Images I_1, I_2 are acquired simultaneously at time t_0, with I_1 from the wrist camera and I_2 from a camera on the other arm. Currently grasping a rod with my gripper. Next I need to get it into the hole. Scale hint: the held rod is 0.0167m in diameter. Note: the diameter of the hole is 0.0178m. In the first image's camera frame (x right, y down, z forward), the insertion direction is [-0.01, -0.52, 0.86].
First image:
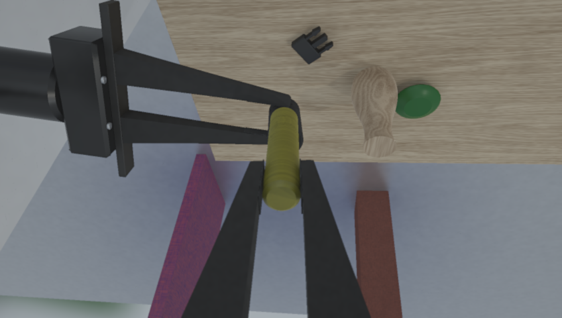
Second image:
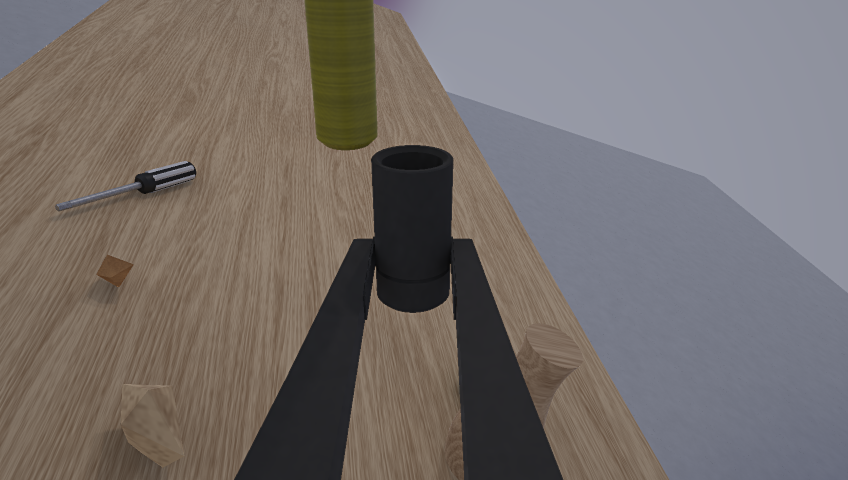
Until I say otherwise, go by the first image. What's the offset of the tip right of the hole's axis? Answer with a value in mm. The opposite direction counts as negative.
0
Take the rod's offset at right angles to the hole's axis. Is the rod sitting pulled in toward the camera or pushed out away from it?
Pulled in toward the camera, 18 mm.
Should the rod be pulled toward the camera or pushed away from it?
pushed
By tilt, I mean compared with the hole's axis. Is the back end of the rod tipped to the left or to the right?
left
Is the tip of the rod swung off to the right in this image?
Yes.
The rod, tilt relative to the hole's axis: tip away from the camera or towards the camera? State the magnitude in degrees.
0.1 deg towards
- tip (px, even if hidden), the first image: (284, 118)
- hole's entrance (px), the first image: (285, 140)
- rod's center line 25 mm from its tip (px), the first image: (283, 137)
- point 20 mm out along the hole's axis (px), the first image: (286, 156)
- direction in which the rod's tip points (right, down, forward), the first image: [0.02, -0.52, 0.85]
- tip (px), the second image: (347, 142)
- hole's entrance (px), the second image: (412, 157)
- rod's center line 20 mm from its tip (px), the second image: (343, 68)
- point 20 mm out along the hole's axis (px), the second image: (411, 86)
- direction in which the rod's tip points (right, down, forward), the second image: [-0.01, 0.87, 0.49]
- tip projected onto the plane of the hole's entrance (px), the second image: (348, 160)
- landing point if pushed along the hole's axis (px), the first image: (284, 115)
